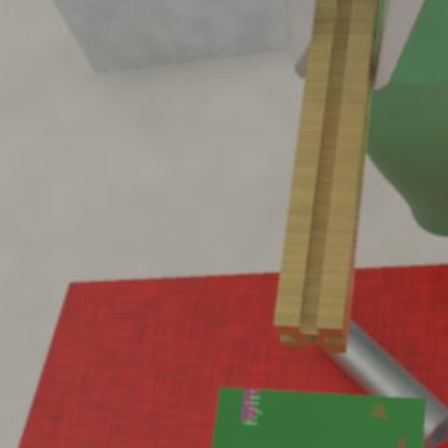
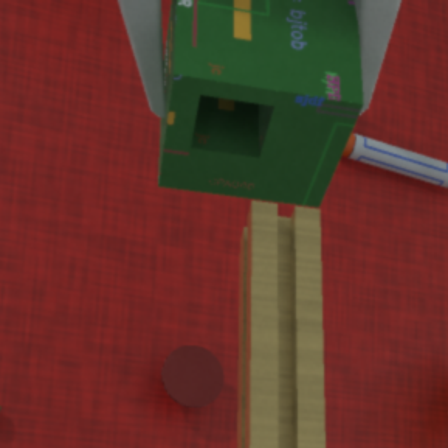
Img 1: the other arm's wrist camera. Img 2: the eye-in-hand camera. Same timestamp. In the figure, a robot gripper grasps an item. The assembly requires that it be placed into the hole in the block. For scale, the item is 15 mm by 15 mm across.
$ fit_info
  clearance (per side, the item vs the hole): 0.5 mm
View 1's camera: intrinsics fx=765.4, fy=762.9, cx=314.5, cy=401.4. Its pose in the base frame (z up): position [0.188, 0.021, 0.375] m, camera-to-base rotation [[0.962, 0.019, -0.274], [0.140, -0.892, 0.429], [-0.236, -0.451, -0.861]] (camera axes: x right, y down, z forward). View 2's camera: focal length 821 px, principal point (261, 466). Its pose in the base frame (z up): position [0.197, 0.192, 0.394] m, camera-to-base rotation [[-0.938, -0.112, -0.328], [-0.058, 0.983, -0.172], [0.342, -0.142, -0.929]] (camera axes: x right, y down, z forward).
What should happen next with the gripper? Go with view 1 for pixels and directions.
Shift the item 11 mm right and 9 mm closer to the camera. Then guide it straight in.

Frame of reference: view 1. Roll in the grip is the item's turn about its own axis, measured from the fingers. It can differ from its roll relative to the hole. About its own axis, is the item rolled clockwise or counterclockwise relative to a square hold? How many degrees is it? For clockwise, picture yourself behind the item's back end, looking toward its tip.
Clockwise, 13 degrees
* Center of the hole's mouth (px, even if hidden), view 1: (357, 410)
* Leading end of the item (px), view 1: (311, 339)
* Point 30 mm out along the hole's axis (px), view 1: (367, 277)
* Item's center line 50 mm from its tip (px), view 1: (332, 149)
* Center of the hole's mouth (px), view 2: (231, 127)
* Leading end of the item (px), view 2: (278, 225)
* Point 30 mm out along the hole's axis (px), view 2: (230, 243)
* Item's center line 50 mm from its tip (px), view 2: (279, 434)
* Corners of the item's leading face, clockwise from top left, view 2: (252, 200), (320, 209), (303, 248), (240, 240)
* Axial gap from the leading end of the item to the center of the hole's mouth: 18 mm
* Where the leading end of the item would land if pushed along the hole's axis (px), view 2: (277, 160)
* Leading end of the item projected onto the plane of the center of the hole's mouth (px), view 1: (303, 416)

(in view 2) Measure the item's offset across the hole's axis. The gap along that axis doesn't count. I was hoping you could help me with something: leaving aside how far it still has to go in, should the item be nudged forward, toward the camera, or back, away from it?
forward

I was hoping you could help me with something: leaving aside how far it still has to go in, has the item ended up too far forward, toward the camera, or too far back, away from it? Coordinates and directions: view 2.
back
